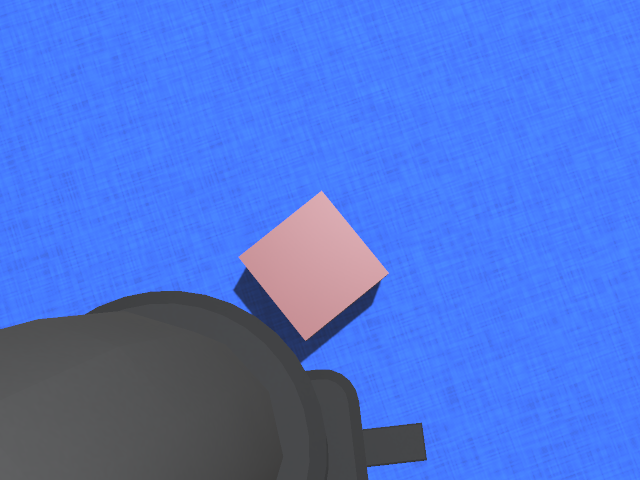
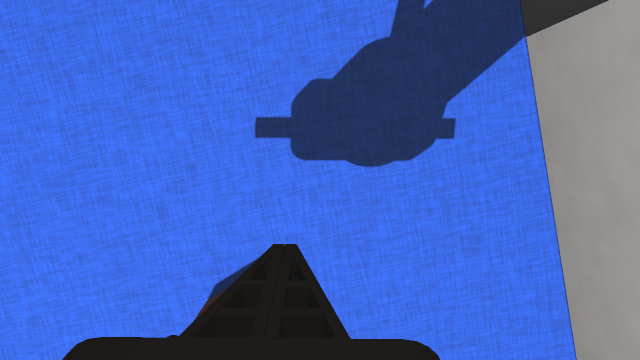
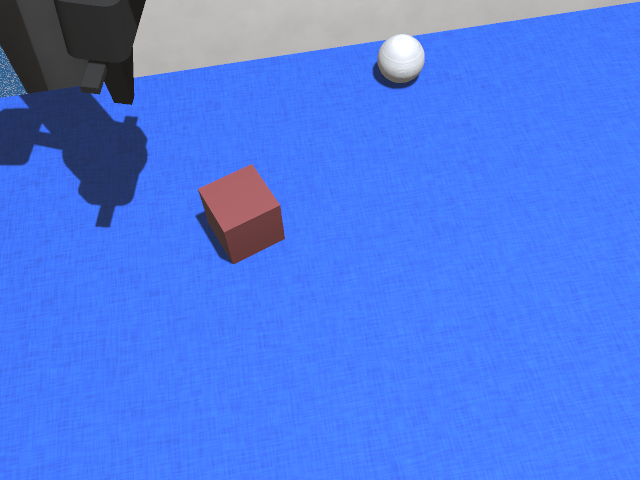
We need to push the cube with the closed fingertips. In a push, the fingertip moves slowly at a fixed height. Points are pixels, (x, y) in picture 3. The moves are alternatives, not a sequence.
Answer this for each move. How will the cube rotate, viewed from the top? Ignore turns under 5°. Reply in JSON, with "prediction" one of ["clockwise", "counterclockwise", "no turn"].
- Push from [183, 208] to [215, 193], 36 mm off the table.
{"prediction": "clockwise"}
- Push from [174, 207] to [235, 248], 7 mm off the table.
{"prediction": "counterclockwise"}
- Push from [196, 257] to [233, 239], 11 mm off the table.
{"prediction": "counterclockwise"}
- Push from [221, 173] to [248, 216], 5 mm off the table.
{"prediction": "clockwise"}
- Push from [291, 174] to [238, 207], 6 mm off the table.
{"prediction": "counterclockwise"}
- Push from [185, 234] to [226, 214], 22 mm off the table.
{"prediction": "clockwise"}
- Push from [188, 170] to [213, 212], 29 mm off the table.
{"prediction": "counterclockwise"}
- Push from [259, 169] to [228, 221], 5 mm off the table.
{"prediction": "counterclockwise"}
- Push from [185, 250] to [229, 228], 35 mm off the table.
{"prediction": "counterclockwise"}
